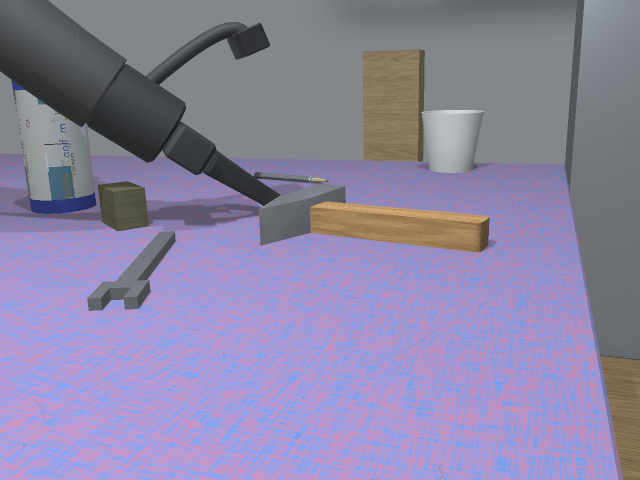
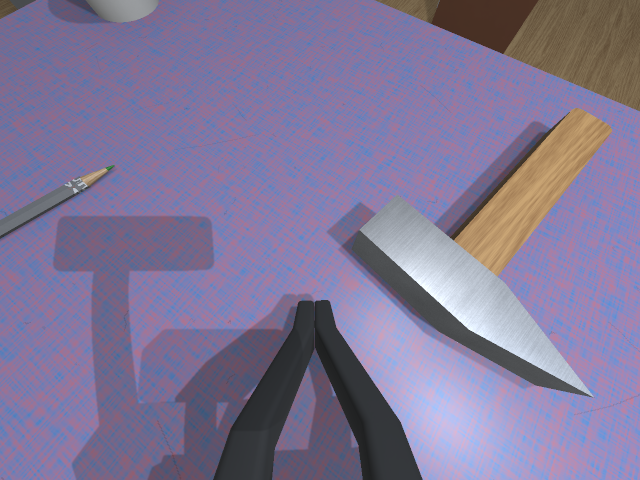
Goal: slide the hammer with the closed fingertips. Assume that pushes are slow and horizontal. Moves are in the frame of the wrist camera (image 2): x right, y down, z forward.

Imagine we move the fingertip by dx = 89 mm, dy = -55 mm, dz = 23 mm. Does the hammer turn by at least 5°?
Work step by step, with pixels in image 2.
The push goes from (314, 313) to (454, 215).
In image 2, it goes mostly right.
The center of mass is at (446, 274).
The push's line passes above the center of mass.
Pushing right, above the center of mass, turns it clockwise.
Answer: Yes
